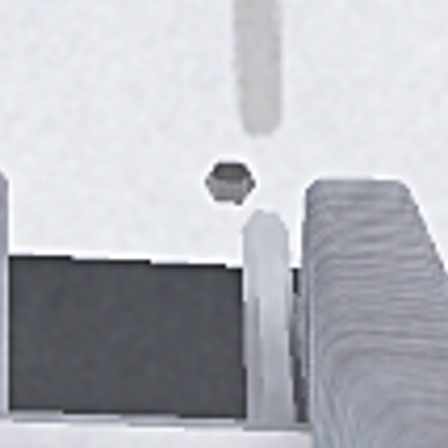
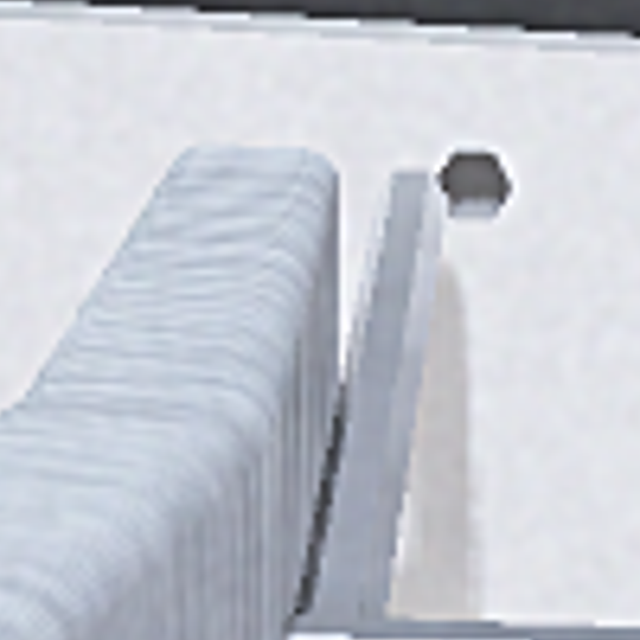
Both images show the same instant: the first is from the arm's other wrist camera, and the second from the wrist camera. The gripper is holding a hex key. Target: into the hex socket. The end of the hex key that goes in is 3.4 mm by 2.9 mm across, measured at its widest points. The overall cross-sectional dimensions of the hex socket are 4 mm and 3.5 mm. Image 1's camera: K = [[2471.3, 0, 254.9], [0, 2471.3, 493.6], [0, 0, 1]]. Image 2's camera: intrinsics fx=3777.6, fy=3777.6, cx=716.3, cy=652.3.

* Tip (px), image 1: (264, 229)
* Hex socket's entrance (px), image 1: (230, 182)
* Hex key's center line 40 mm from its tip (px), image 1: (276, 404)
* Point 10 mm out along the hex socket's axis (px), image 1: (229, 241)
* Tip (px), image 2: (412, 197)
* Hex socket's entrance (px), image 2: (473, 186)
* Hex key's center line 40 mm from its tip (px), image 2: (349, 564)
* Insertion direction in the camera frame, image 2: [-0.02, -0.28, 0.96]
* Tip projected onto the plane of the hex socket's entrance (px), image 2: (421, 174)
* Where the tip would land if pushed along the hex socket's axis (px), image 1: (263, 189)
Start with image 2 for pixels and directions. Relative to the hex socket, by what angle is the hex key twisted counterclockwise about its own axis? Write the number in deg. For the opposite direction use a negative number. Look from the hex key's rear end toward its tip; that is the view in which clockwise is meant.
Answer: 1
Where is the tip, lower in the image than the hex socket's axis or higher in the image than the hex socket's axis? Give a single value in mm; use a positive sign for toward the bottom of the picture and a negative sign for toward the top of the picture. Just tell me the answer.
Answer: -1
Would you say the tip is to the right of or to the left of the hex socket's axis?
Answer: Left
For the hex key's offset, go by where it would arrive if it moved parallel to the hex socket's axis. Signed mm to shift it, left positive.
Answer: -3 mm
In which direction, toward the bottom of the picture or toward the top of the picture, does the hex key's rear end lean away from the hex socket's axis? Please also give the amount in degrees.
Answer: Down, 11 degrees
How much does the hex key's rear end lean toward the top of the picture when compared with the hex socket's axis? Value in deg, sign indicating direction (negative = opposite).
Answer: -11
